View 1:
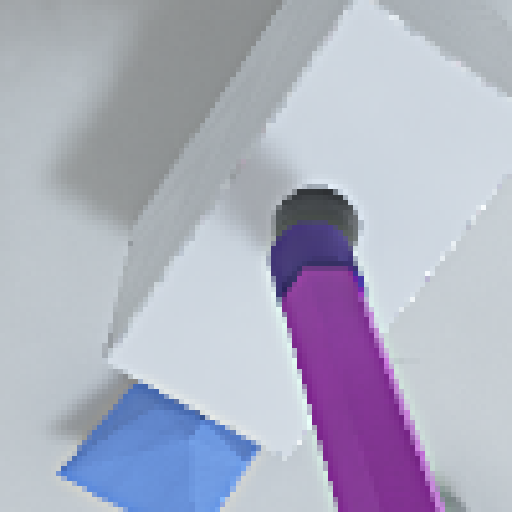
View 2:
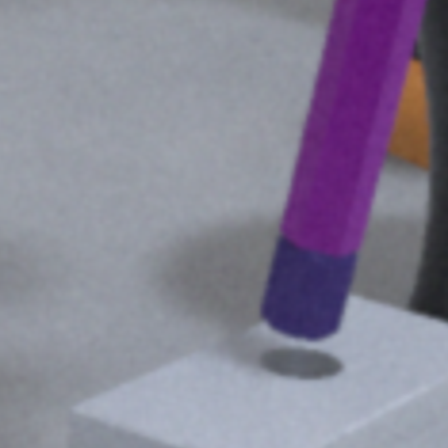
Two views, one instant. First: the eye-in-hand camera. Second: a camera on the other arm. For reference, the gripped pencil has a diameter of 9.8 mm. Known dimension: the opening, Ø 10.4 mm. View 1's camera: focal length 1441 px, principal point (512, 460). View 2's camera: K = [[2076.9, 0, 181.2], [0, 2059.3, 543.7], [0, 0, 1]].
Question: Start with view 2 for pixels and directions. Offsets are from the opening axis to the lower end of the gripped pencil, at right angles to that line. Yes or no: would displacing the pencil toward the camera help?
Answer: No
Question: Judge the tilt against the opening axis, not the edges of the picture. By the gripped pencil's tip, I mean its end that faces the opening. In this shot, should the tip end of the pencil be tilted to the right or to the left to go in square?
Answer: It should be tilted to the right.
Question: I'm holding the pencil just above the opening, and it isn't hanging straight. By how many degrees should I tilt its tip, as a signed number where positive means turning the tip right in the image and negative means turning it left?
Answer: 8°
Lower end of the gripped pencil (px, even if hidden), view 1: (309, 256)
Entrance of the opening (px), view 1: (316, 227)
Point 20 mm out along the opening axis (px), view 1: (318, 304)
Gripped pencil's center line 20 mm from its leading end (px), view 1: (337, 340)
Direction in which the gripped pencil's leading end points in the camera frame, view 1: [-0.26, -0.56, 0.79]
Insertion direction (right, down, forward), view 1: [-0.12, -0.55, 0.82]
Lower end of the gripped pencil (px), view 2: (297, 327)
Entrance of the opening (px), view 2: (301, 363)
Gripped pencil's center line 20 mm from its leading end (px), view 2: (337, 170)
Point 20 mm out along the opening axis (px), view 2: (316, 205)
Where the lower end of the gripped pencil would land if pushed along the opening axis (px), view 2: (294, 366)
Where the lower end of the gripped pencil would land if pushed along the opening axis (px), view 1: (309, 237)
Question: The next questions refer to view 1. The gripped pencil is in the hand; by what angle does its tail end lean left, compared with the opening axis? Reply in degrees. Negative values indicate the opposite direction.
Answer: -8
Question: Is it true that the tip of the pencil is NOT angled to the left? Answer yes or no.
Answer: no
